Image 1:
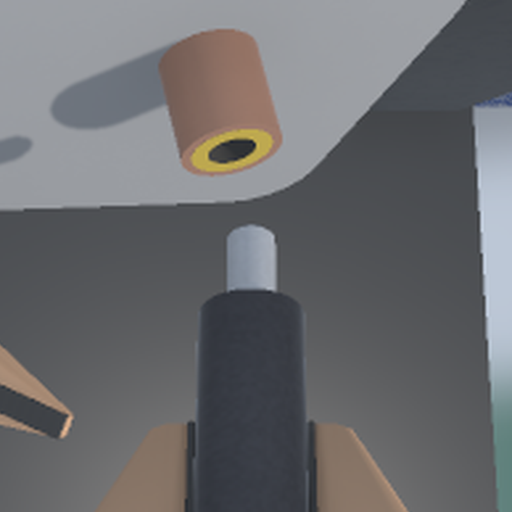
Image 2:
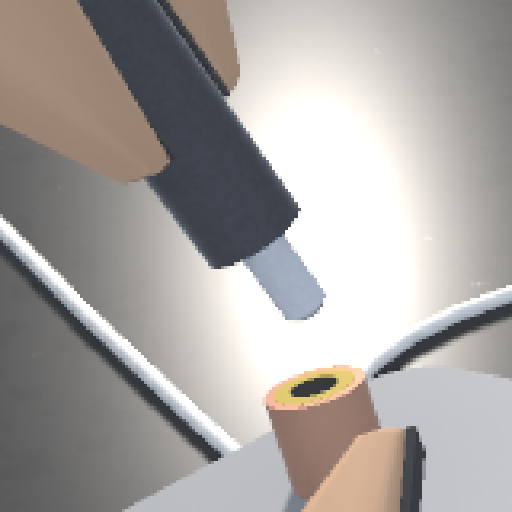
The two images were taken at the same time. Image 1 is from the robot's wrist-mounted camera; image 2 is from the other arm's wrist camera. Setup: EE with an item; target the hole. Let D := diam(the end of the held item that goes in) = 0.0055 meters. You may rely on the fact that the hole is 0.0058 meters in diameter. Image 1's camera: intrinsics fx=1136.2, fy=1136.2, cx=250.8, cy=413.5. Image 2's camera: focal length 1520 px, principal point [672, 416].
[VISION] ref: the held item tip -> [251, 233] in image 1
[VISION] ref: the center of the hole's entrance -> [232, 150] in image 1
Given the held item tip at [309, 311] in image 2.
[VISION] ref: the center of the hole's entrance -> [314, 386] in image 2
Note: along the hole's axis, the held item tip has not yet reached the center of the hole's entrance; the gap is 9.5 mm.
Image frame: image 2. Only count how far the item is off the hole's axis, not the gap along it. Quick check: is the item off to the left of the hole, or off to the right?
It's off to the right.

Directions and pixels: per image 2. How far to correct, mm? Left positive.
2.0 mm

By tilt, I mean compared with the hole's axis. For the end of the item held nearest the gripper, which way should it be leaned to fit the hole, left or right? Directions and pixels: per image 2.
right

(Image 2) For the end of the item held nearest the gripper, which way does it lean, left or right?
left

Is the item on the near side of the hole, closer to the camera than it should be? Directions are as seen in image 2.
Yes

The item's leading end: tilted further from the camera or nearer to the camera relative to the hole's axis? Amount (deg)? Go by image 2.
further, 4.5°

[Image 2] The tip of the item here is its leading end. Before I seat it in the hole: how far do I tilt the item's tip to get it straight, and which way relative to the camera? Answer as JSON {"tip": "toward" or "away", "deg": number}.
{"tip": "toward", "deg": 4.5}
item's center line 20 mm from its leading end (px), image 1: [251, 388]
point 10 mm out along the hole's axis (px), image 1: [252, 229]
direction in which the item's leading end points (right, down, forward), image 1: [0.00, -0.90, 0.43]
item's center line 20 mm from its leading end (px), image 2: [205, 168]
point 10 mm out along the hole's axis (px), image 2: [289, 308]
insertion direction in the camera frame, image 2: [0.18, 0.89, 0.41]
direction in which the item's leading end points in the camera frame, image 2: [0.43, 0.73, 0.52]
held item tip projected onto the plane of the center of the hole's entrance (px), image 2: [332, 385]
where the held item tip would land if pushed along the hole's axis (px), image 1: [232, 160]

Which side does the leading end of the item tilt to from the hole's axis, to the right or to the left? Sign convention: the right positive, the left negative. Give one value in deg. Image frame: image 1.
12.2
